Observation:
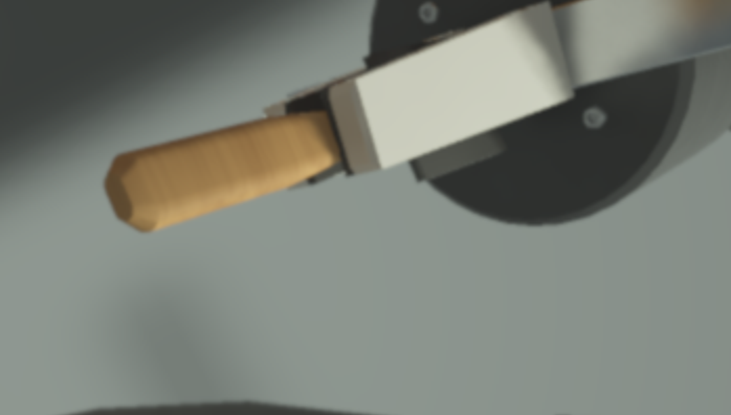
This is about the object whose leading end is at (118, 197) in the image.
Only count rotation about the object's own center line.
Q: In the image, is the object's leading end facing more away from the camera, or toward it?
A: toward

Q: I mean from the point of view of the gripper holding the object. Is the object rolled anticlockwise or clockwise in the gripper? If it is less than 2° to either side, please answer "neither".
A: clockwise

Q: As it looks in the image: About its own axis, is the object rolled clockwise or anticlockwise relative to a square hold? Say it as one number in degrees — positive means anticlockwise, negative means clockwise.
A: 11
